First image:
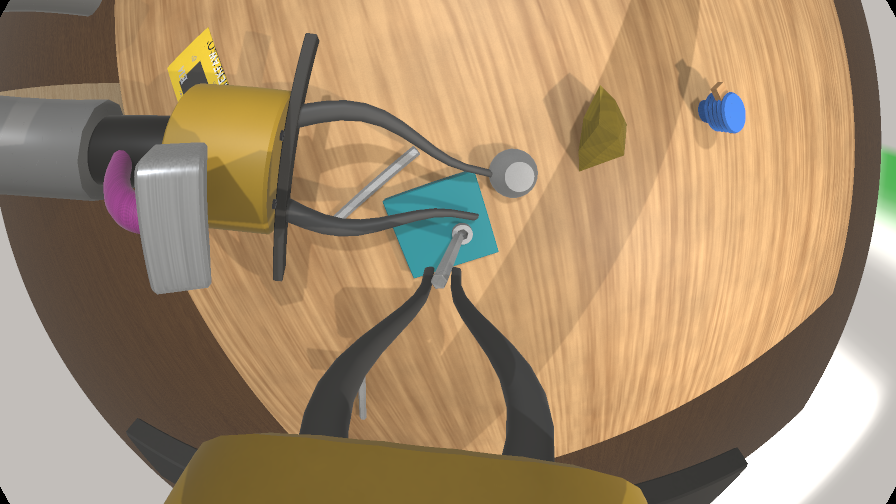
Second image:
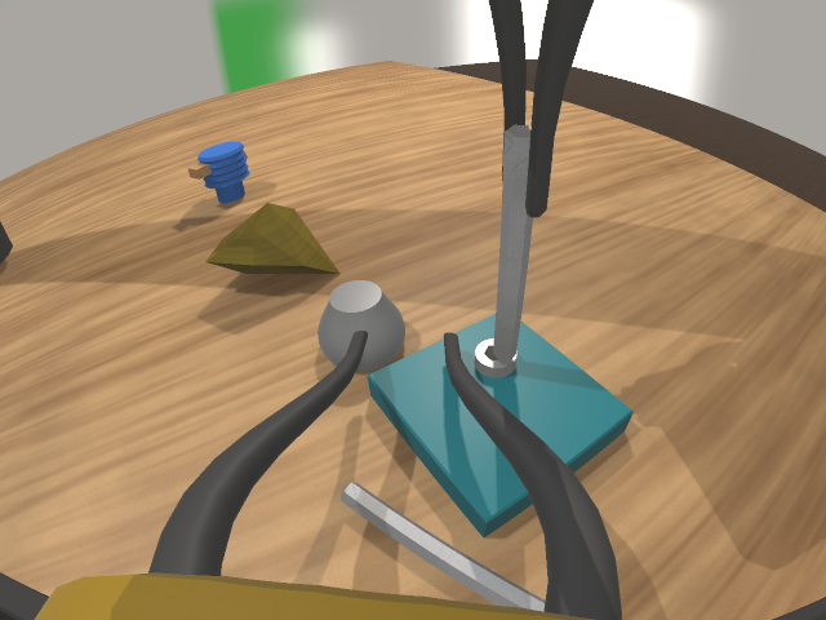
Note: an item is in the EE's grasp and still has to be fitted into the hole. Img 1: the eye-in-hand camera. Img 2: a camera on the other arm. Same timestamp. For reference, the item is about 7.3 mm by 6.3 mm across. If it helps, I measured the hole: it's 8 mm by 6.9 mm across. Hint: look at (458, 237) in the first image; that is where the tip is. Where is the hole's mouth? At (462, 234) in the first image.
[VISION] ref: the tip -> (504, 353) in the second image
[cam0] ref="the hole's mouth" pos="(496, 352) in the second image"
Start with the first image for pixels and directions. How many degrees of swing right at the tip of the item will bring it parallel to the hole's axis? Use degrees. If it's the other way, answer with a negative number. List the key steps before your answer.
Tip at (458, 237)
50 mm back along its center line: (447, 262)
If it were straight, that would be at (463, 270)
The difference has a component of 14.6 px left
At about 2.0 px/mm, that's 14.6 / 2.0 = 7.3 mm
Its tail end leans asin(7.3 / 50) = 8° that way, so its tip points right
Answer: -8
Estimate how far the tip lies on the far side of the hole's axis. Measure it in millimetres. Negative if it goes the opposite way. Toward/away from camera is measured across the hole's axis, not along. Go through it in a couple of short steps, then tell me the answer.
The first image: tip at (458, 237), hole at (462, 234)
The second image: tip at (504, 353), hole at (496, 352)
Let g be the gap along the axis, d the offset away from the first image's camera, and s the offset to the right in the first image
s ≈ -3.1 mm
In the first image it looks 1.4 mm out along the axis: 0.32 g + 0.95 d + 0.02 s = 1.4
In the second image it looks -0.1 mm out along the axis: 0.72 g + 0.42 d + 0.56 s = -0.1
Solving: g = 1.7 mm, d = 1.0 mm
Answer: 1.0
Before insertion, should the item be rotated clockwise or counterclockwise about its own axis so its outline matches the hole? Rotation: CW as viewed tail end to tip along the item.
counterclockwise
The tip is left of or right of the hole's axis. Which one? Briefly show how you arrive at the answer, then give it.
Tip at (458, 237), hole at (462, 234)
Gap along the axis ≈ 1.8 mm
Pushed straight in, it lands at (458, 237)
Its miss has a component of 4.8 px left
Scale that way ≈ 1.53 px/mm
Offset = 4.8 / 1.53 = 3.1 mm
Answer: left
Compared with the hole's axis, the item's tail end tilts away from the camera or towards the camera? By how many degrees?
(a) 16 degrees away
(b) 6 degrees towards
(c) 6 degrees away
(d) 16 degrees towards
b
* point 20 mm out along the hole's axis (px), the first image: (464, 245)
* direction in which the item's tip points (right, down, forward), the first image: [0.14, -0.29, 0.95]
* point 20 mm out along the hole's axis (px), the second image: (500, 303)
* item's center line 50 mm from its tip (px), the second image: (516, 230)
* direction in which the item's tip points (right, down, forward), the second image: [0.09, 0.65, 0.76]
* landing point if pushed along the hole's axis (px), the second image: (503, 357)
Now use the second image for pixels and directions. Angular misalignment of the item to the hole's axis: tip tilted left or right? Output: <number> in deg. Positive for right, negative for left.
0
